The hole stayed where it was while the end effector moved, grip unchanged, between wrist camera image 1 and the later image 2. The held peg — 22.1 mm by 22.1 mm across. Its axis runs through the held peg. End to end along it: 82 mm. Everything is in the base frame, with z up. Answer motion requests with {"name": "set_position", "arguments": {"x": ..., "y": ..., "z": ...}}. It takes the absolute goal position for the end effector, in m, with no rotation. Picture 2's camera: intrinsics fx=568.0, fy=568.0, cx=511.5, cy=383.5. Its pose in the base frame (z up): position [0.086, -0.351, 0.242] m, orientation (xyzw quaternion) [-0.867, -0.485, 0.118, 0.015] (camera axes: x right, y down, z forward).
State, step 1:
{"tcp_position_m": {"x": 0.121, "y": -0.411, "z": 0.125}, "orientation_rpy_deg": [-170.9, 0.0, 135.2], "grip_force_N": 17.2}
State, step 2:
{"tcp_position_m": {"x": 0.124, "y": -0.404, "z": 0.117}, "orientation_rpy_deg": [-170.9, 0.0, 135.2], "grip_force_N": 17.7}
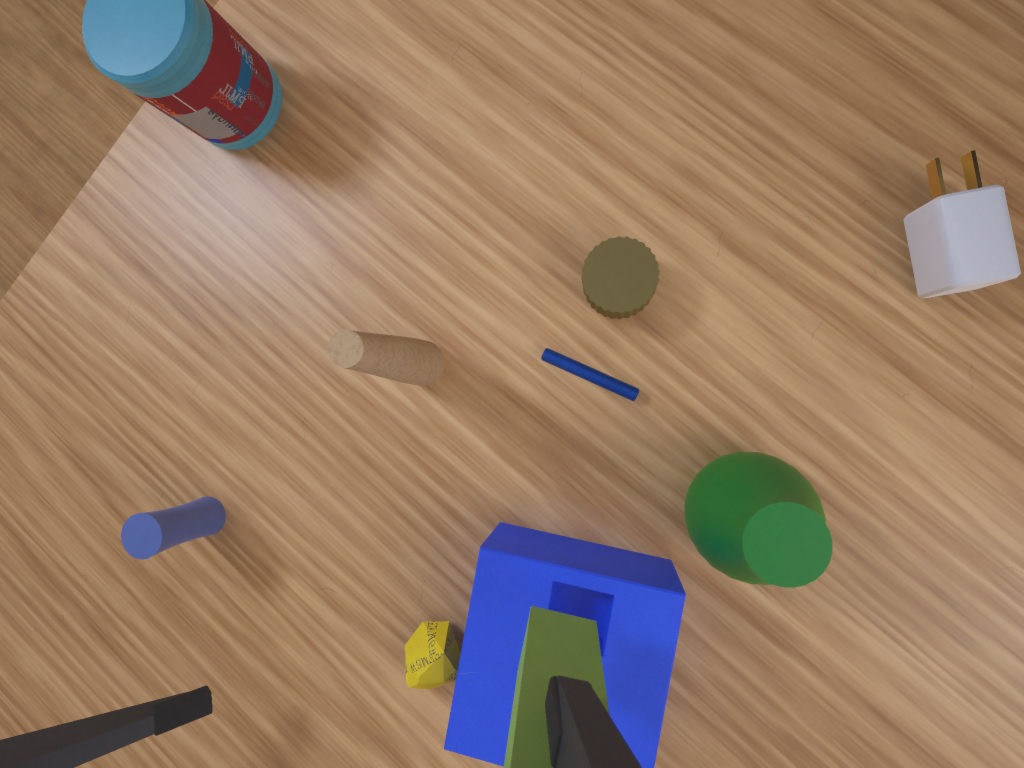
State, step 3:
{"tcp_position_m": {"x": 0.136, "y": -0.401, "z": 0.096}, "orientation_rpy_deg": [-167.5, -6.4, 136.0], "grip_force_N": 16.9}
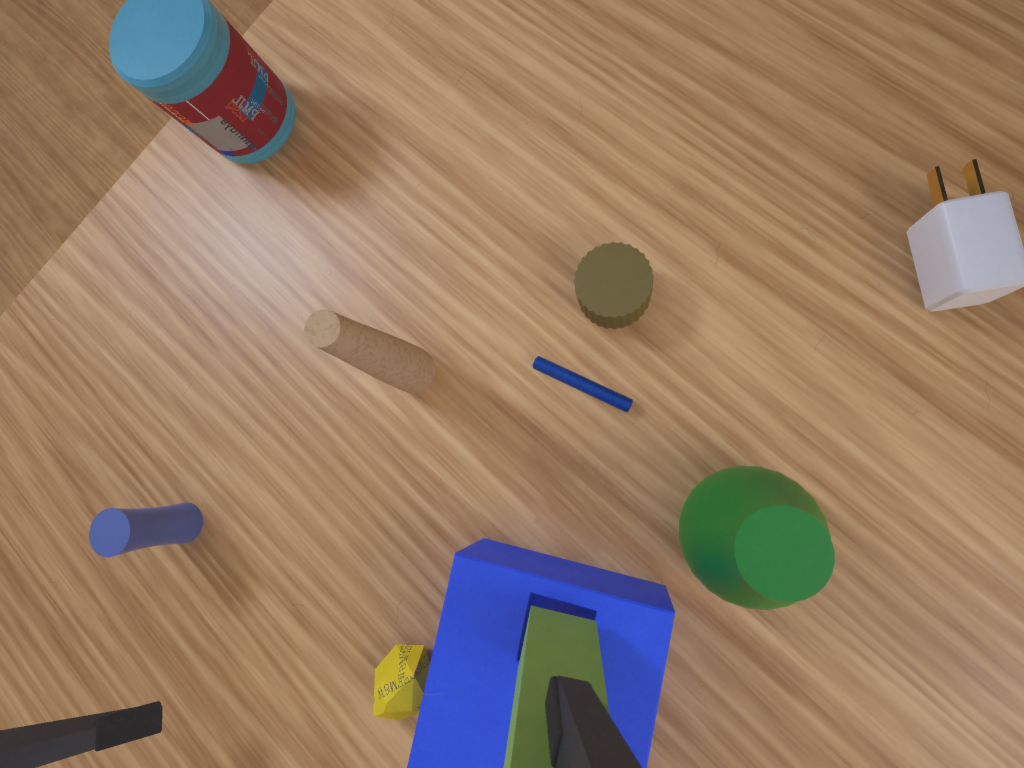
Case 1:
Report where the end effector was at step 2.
{"x": 0.124, "y": -0.404, "z": 0.117}
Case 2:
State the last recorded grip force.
16.9 N
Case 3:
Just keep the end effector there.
{"name": "set_position", "arguments": {"x": 0.136, "y": -0.401, "z": 0.096}}
